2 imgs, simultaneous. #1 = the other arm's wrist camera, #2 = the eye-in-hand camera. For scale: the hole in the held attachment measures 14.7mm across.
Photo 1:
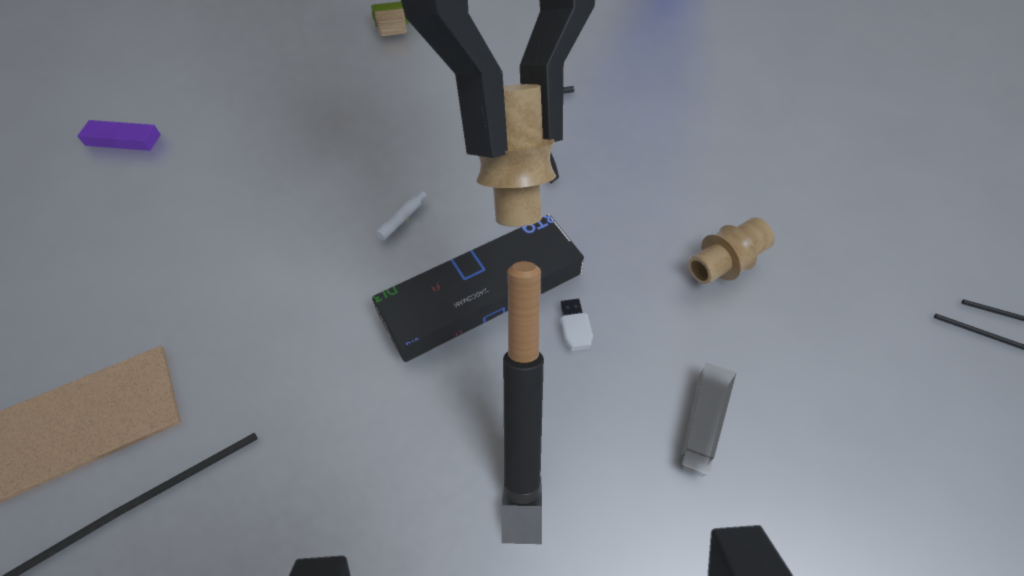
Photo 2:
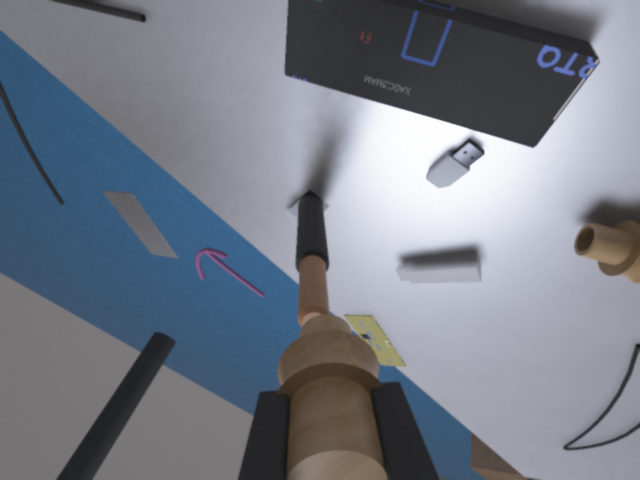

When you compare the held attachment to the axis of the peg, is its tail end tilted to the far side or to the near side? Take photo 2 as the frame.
Near side
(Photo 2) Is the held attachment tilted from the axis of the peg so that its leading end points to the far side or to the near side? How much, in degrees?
5° to the far side
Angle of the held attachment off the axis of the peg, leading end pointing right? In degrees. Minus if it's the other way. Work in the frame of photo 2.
0
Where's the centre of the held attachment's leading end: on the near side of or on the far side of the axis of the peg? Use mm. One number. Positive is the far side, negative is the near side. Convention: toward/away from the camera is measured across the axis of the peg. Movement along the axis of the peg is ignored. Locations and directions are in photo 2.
-8.2
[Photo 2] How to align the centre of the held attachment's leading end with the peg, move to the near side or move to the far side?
Far side
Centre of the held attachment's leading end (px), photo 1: [518, 219]
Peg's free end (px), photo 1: [524, 266]
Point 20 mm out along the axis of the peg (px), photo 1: [524, 222]
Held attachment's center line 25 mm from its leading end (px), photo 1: [515, 160]
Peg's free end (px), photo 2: [314, 321]
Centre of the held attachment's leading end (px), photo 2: [326, 336]
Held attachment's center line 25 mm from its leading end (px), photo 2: [329, 388]
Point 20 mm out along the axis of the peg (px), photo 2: [315, 357]
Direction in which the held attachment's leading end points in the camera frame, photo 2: [-0.03, -0.38, 0.92]
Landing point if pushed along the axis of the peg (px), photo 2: [323, 305]
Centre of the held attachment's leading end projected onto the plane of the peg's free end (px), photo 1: [518, 257]
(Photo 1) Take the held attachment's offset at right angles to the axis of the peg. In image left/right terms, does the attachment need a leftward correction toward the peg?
No
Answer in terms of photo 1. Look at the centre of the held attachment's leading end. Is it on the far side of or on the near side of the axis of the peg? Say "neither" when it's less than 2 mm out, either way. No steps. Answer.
Far side
